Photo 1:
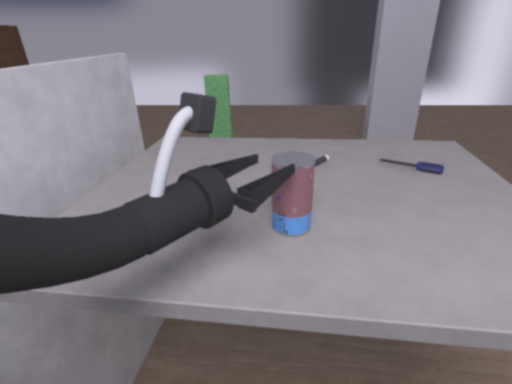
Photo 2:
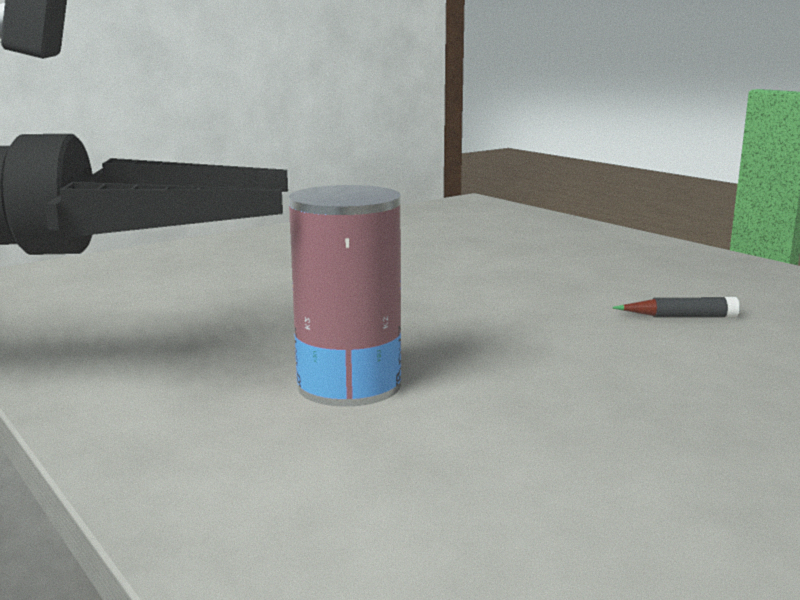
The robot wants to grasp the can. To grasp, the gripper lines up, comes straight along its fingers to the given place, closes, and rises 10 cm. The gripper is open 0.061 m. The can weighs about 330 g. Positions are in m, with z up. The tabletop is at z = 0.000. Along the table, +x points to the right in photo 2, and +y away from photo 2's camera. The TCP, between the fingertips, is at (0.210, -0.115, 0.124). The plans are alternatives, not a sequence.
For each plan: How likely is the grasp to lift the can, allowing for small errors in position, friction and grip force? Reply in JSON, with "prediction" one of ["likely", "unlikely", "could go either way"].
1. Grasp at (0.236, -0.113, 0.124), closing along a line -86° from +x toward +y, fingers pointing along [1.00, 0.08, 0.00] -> {"prediction": "unlikely"}
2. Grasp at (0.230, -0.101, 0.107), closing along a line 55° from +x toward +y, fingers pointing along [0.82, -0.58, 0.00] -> {"prediction": "unlikely"}
